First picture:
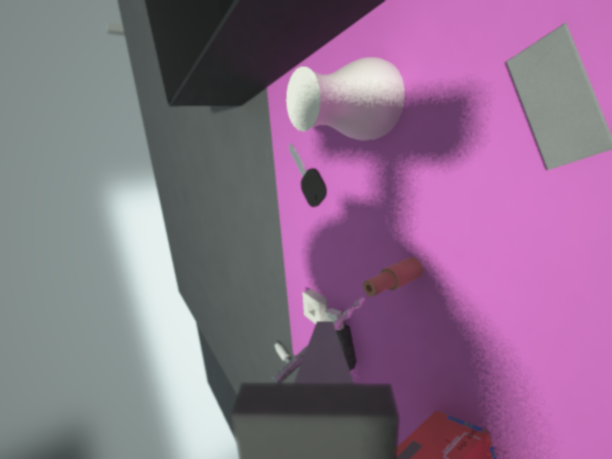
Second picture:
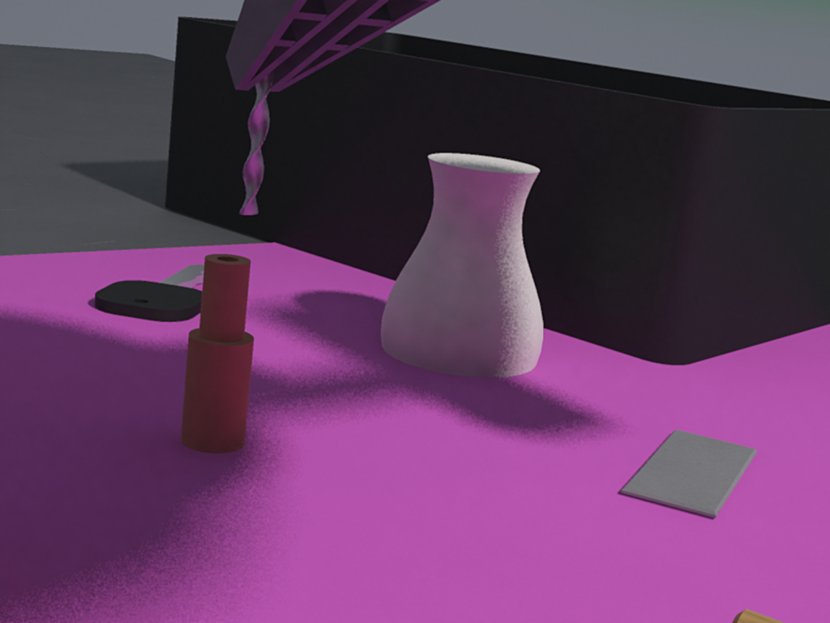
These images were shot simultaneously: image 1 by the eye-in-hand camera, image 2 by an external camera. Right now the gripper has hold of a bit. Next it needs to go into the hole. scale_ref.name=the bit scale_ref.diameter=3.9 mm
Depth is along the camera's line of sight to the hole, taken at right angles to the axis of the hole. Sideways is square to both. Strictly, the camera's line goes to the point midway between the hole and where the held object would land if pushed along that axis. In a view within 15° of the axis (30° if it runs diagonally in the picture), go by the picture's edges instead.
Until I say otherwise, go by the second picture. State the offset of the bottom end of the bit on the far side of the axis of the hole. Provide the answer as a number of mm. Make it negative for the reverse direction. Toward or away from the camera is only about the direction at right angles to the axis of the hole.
-5.1
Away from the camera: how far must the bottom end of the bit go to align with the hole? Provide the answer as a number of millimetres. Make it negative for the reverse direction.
5.1
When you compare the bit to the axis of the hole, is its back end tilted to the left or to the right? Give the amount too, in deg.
right, 1°
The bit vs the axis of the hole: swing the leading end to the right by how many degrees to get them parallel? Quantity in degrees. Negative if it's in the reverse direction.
1
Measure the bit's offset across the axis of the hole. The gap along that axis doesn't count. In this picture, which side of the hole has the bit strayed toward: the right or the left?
It has strayed toward the right.
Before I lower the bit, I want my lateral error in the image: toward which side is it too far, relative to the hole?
The right.
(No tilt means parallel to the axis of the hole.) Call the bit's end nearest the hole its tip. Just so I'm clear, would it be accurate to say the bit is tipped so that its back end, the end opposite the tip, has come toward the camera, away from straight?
Yes
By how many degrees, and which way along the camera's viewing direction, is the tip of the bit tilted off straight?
13° away from the camera
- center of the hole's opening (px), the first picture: (368, 288)
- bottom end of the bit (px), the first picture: (363, 300)
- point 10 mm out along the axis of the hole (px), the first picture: (355, 295)
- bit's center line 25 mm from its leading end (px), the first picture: (331, 329)
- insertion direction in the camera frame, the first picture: [0.82, -0.22, 0.53]
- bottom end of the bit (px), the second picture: (248, 213)
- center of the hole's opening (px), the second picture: (227, 259)
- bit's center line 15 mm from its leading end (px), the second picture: (256, 139)
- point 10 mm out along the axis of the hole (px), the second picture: (232, 209)
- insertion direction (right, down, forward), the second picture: [-0.12, 0.96, 0.25]
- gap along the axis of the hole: 10.5 mm
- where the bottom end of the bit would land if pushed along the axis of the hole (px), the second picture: (244, 266)
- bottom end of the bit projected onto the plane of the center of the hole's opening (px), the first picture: (377, 293)
